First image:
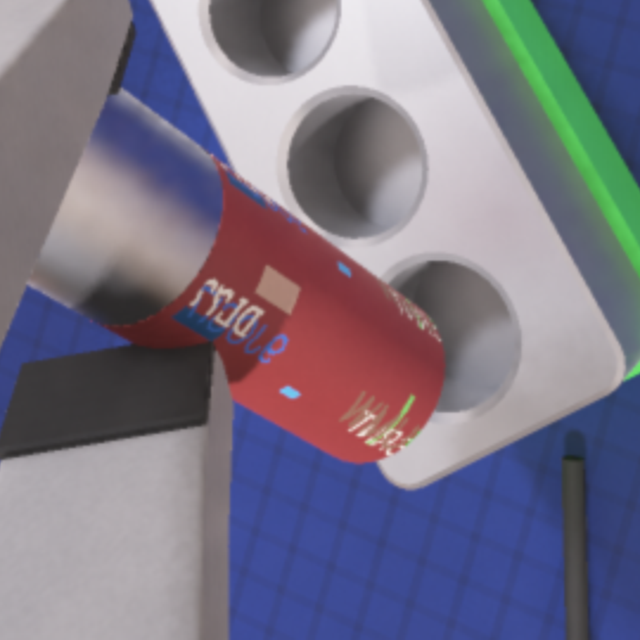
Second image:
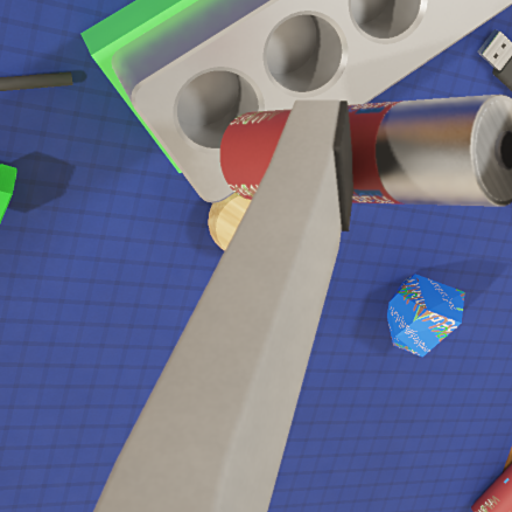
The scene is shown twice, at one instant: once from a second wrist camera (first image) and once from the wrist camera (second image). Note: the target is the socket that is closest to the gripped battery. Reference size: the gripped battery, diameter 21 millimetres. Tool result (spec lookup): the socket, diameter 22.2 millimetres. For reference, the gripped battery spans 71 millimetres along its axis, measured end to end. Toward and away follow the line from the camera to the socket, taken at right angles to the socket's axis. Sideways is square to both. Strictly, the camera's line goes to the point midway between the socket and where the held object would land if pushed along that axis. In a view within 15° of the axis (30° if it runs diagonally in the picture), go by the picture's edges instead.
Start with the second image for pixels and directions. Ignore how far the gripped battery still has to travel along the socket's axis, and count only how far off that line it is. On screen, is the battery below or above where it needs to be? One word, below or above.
below
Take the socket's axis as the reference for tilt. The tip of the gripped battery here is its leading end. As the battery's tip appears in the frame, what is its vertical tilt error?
Tip tilted down
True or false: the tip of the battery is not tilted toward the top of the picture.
True
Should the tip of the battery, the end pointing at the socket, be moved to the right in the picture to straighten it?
Yes
